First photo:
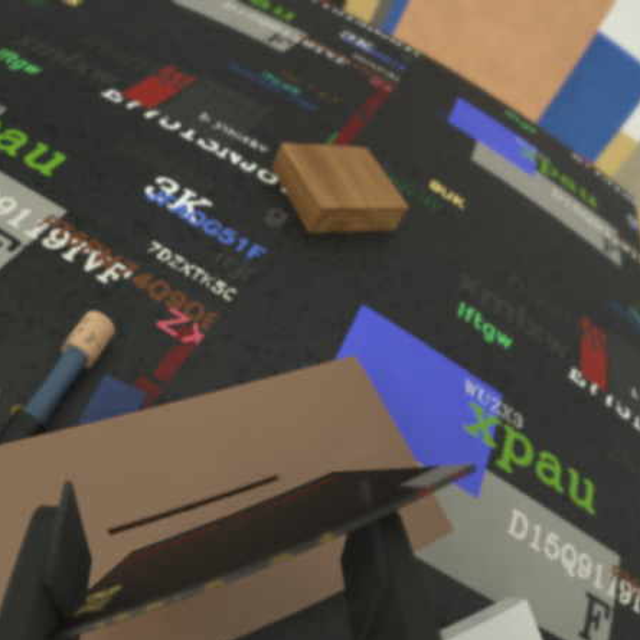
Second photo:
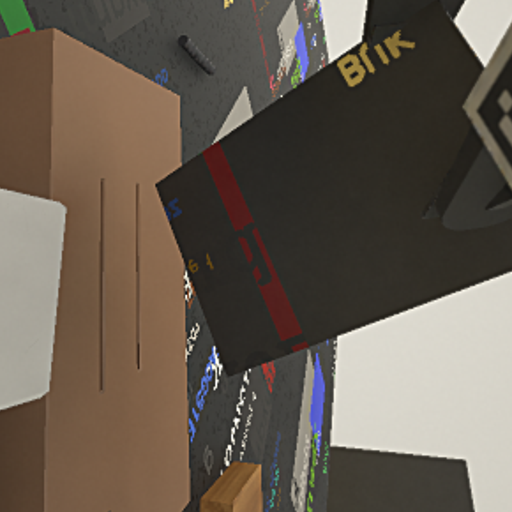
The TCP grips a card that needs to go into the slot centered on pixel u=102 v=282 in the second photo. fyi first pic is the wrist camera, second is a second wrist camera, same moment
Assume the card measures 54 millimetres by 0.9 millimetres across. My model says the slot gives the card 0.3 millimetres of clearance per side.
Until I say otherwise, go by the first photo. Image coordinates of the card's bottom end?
[233, 514]
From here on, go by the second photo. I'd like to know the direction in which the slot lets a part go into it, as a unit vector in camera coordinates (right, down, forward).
[-0.94, 0.10, 0.32]
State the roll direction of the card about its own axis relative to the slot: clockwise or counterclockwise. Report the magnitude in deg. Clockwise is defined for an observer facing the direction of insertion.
Counterclockwise, 1 degree
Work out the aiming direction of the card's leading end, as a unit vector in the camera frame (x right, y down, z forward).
[-0.73, 0.50, 0.46]
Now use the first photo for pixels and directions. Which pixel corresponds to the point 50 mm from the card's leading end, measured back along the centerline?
[242, 534]
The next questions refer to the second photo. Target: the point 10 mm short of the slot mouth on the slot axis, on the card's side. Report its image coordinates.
[135, 281]
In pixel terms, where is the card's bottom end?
[189, 274]
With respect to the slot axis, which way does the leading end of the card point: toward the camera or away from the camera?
Away
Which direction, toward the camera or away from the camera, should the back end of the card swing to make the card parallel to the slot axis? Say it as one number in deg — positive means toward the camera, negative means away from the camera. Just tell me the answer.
-19
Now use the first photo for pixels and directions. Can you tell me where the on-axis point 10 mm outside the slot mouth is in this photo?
[235, 553]
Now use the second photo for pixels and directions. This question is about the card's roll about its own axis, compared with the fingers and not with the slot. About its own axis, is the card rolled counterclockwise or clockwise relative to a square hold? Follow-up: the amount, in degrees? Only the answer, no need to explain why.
Counterclockwise, 22 degrees
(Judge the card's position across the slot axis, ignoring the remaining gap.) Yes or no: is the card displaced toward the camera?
No
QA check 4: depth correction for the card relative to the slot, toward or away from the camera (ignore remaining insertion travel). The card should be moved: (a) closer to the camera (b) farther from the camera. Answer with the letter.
a
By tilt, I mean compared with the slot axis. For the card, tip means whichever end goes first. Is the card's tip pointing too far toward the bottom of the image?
Yes
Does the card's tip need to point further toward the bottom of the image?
No
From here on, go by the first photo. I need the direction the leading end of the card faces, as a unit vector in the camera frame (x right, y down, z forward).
[0.00, 0.21, 0.98]
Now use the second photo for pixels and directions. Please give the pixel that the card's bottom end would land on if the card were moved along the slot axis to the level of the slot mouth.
[118, 275]
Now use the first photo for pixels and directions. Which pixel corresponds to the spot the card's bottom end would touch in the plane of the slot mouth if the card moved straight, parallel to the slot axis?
[211, 539]
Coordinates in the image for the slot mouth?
[225, 562]
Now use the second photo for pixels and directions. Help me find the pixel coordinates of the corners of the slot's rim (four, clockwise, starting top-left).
[101, 183], [104, 183], [104, 386], [100, 388]
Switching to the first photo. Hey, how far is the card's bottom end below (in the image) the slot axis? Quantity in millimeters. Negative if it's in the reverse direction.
-6.7
